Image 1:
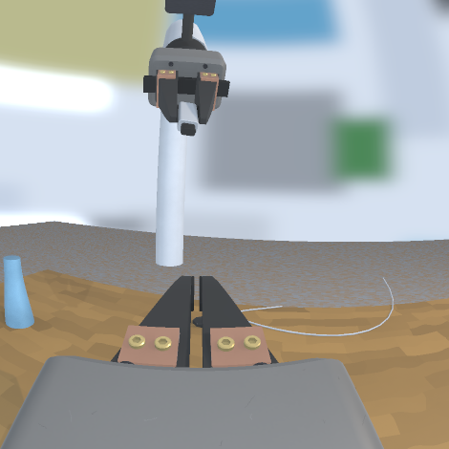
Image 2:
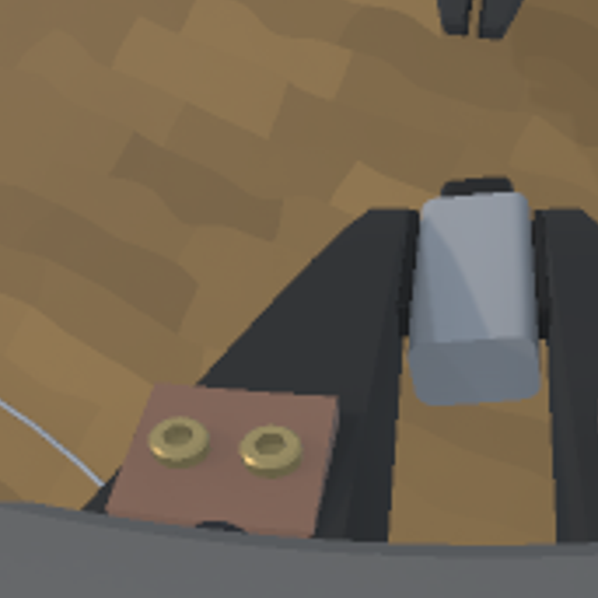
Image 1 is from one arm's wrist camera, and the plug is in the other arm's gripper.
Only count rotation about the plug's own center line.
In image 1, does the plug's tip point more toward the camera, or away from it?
toward

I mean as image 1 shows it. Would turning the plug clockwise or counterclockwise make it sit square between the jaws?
counterclockwise

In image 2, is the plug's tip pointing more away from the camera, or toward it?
away
